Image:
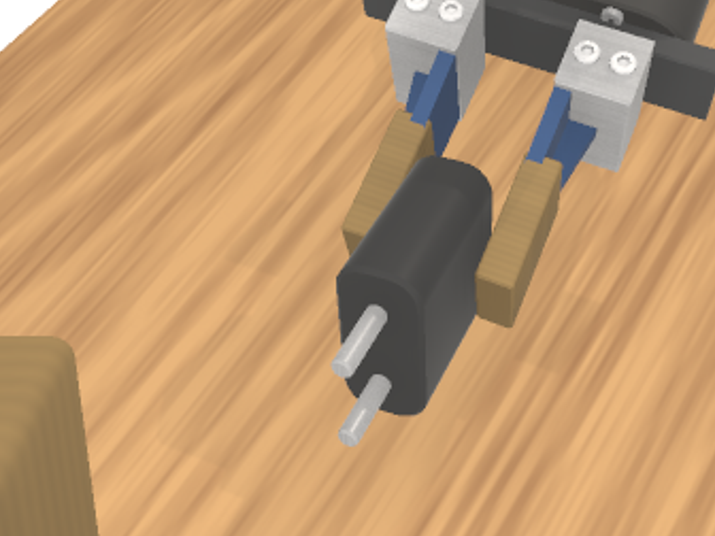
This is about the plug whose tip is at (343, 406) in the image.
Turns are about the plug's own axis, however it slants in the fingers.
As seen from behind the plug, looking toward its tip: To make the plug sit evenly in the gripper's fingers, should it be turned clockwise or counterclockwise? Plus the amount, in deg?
counterclockwise, 8°
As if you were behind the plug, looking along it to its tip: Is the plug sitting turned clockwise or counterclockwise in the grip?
clockwise
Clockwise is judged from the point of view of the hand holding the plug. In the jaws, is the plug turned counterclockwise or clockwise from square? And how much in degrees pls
clockwise, 8°
